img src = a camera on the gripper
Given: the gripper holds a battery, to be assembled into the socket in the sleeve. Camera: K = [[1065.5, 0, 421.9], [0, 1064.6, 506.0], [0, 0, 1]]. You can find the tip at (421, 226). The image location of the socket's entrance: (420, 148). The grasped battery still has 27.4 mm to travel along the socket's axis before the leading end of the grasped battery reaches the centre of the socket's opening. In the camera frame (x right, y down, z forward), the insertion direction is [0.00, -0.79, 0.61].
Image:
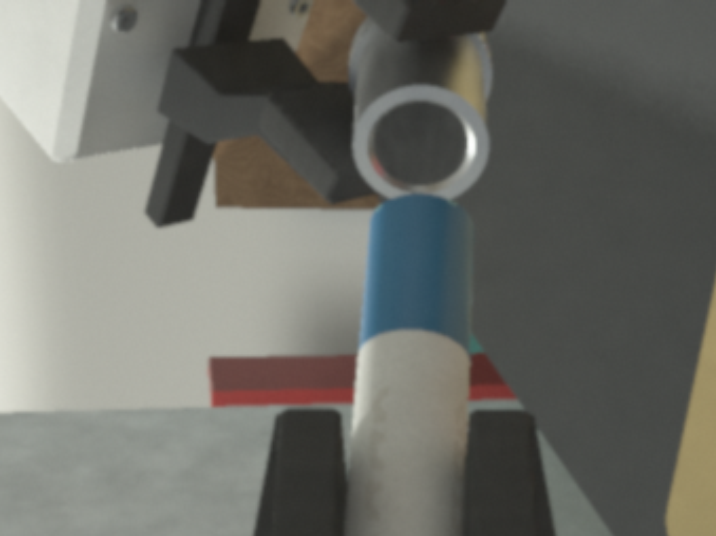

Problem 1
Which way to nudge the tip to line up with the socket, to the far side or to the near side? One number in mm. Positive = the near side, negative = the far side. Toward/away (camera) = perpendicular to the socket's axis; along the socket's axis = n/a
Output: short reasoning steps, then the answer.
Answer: Tip at (421, 226), socket at (420, 148)
Gap along the axis ≈ 27.4 mm
Pushed straight in, it lands at (421, 113)
Its miss has a component of 34.3 px to the near side
Scale that way ≈ 5.75 px/mm
Offset = 34.3 / 5.75 = 6.0 mm
=> -6.0

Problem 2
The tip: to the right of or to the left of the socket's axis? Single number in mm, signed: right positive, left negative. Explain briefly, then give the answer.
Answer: Tip at (421, 226), socket at (420, 148)
Gap along the axis ≈ 27.4 mm
Pushed straight in, it lands at (421, 113)
Its miss has a component of 0.4 px right
Scale that way ≈ 6.46 px/mm
Offset = 0.4 / 6.46 = 0.1 mm
=> +0.1

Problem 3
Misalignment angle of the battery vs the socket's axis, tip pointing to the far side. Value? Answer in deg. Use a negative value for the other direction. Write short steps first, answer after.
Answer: Tip at (421, 226)
30 mm back along its center line: (410, 418)
If it were straight, that would be at (423, 383)
The difference has a component of 40.1 px to the far side
At about 5.64 px/mm, that's 40.1 / 5.64 = 7.1 mm
Its tail end leans asin(7.1 / 30) = 14° that way, so its tip points to the near side
=> -14

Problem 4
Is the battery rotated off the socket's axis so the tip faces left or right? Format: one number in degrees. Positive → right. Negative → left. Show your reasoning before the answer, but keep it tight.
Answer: Tip at (421, 226)
30 mm back along its center line: (410, 418)
If it were straight, that would be at (423, 383)
The difference has a component of 13.1 px left
At about 8.16 px/mm, that's 13.1 / 8.16 = 1.6 mm
Its tail end leans asin(1.6 / 30) = 3° that way, so its tip points right
=> +3
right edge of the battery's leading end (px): (474, 228)
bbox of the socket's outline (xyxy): [372, 104, 469, 189]
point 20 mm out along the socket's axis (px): (421, 228)
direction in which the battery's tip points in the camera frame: [0.05, -0.91, 0.41]
